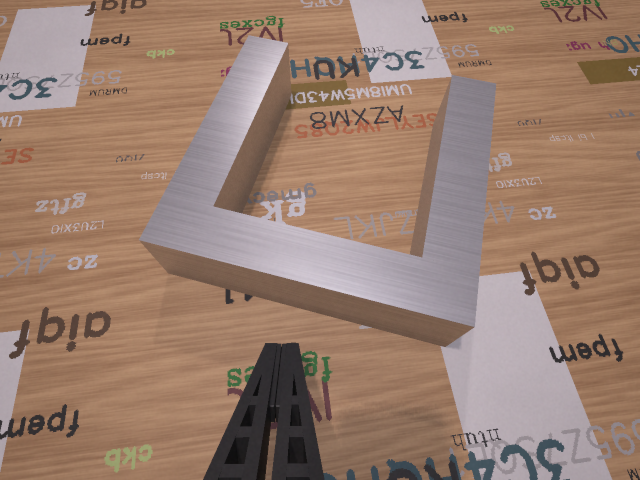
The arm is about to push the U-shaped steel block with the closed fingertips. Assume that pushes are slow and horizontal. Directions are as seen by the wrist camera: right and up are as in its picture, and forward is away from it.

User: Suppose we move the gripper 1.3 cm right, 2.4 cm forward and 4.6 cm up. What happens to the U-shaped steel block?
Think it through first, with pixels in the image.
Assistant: The push goes from (282, 350) to (322, 213).
In the image, it goes mostly up.
The center of mass is at (330, 197).
The push's line passes through the center of mass.
Pushing up, through the center of mass, slides it with almost no turn.
Answer: It slides along with almost no turn.
